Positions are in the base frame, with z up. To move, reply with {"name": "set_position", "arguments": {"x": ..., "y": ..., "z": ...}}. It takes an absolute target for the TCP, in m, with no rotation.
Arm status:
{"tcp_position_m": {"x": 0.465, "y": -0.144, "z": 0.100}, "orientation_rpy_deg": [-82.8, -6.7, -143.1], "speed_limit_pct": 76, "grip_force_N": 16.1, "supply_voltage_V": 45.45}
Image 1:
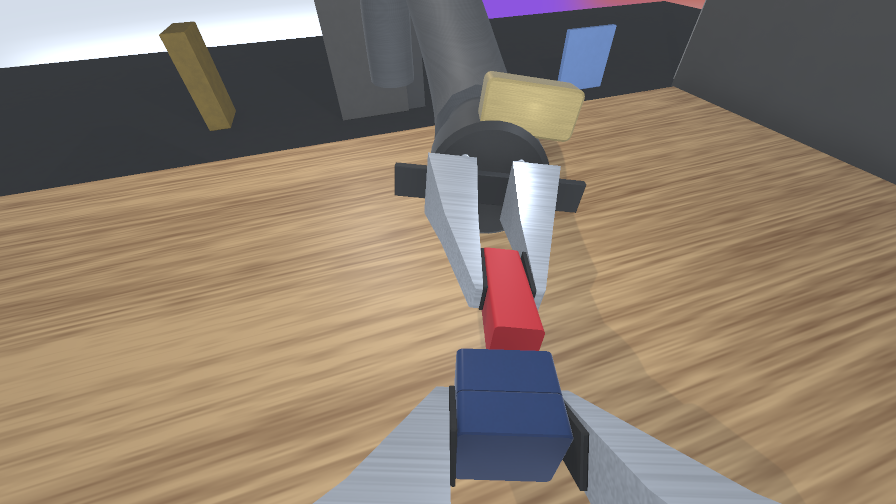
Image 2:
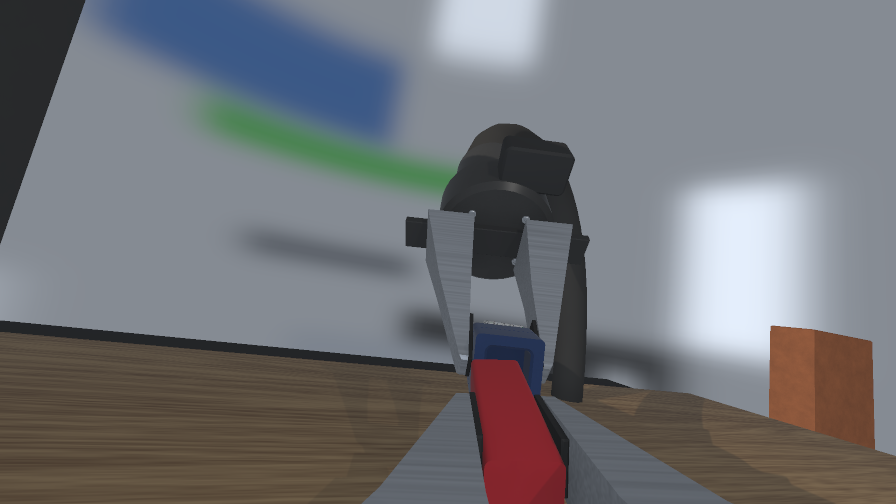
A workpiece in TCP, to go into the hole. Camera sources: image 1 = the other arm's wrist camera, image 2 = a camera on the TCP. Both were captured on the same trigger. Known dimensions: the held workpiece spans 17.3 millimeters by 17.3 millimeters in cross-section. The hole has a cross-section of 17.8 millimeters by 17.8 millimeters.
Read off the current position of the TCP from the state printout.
{"x": 0.465, "y": -0.144, "z": 0.100}
